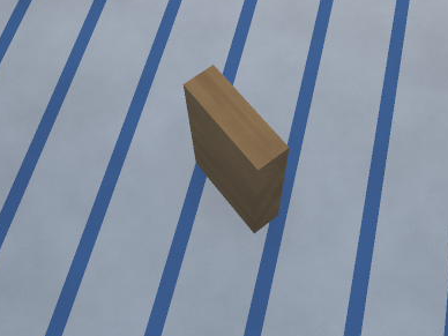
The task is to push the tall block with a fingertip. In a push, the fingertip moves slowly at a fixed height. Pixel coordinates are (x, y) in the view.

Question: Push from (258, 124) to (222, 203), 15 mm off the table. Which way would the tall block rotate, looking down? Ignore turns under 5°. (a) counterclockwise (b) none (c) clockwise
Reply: a
